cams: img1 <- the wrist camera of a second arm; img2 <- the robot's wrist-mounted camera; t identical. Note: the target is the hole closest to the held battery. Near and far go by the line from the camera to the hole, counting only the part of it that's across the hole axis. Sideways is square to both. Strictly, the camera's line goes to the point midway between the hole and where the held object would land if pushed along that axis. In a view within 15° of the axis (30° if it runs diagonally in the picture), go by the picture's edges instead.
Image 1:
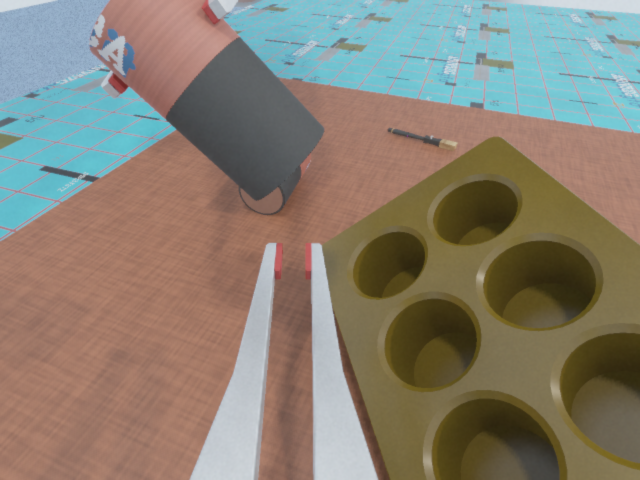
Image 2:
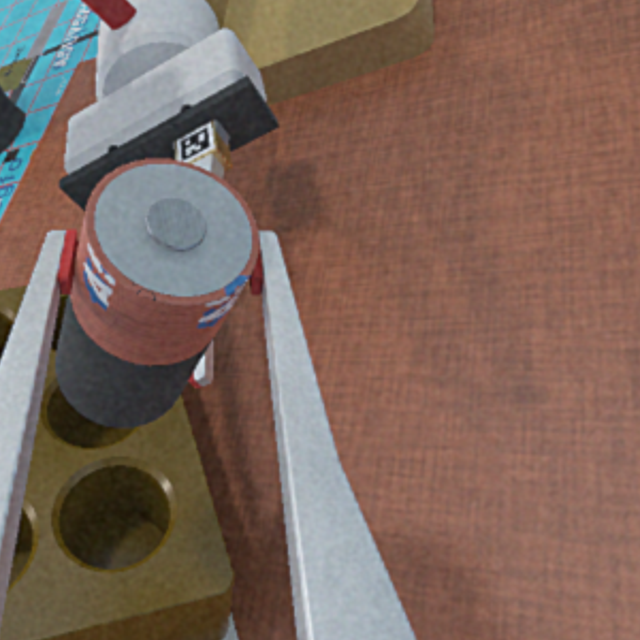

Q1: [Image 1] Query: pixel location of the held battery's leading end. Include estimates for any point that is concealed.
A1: (289, 164)

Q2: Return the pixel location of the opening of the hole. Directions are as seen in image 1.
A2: (385, 260)

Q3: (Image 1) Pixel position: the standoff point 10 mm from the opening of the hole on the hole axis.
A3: (375, 248)

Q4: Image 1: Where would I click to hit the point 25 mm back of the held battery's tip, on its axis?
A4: (231, 107)

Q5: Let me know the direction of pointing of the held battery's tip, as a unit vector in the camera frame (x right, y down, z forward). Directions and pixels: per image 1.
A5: [0.69, 0.64, 0.35]

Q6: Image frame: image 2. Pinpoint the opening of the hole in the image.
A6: (114, 510)

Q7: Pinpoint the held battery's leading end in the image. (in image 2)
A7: (121, 364)

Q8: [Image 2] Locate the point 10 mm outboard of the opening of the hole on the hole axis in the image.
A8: (112, 493)

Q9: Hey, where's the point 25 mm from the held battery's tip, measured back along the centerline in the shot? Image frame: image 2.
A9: (139, 317)

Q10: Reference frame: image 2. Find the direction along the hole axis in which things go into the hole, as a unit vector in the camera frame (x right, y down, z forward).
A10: [-0.03, 0.77, 0.63]

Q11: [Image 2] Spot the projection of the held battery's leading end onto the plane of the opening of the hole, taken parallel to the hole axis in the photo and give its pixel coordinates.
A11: (132, 504)

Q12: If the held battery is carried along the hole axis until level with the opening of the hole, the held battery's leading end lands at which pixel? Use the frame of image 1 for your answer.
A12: (374, 268)

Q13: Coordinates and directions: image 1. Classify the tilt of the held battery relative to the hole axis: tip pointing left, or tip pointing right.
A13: right

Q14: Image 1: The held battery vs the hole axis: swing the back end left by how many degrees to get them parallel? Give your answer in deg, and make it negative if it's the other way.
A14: -6

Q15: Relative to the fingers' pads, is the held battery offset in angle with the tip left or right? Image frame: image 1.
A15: right

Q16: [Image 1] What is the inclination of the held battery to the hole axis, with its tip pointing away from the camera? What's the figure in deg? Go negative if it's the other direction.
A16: -19

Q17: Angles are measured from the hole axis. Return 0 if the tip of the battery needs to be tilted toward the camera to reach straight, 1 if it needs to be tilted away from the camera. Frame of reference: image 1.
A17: 1
